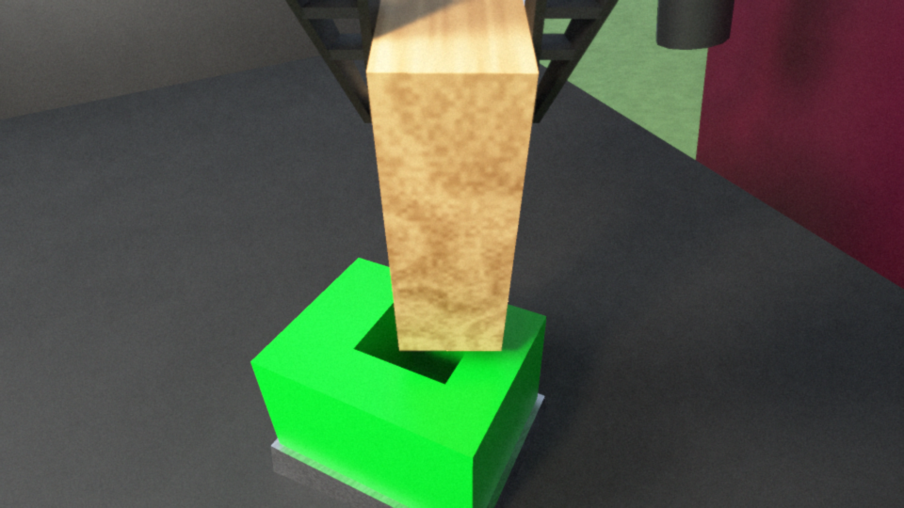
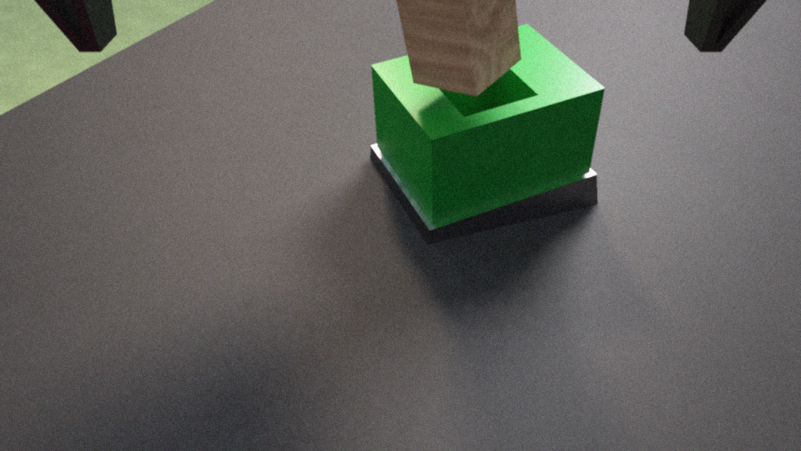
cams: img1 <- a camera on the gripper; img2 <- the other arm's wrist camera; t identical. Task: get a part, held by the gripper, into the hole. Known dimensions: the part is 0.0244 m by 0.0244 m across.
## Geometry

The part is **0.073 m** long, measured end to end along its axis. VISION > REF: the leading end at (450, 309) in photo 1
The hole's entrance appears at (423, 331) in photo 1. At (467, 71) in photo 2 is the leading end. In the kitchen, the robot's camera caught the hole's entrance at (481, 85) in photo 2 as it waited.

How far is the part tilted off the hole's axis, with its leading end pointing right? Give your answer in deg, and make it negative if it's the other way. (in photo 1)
-1
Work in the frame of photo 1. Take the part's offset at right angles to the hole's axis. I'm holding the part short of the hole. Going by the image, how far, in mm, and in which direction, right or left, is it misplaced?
7 mm, right
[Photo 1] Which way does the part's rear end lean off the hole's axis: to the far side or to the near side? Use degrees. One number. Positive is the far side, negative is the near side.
-11
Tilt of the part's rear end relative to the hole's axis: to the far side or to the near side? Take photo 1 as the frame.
near side
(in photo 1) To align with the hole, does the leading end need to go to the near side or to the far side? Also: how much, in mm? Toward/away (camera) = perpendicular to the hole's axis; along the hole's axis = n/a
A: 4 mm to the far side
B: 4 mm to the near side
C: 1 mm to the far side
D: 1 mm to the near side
C
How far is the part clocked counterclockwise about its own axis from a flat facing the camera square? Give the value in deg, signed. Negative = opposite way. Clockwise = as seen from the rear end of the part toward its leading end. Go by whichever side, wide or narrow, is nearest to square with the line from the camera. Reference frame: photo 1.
0
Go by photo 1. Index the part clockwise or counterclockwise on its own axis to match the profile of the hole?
clockwise
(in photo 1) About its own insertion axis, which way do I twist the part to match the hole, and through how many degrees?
Clockwise, through 27 degrees.
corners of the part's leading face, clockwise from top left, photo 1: (405, 272), (495, 273), (501, 350), (399, 350)
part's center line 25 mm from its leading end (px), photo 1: (450, 241)
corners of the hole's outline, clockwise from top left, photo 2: (427, 75), (497, 56), (538, 95), (464, 117)
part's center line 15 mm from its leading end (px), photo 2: (460, 26)
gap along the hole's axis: 8 mm
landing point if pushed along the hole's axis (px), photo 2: (466, 94)
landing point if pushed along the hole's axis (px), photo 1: (451, 333)
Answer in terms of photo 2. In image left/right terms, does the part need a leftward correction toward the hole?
No
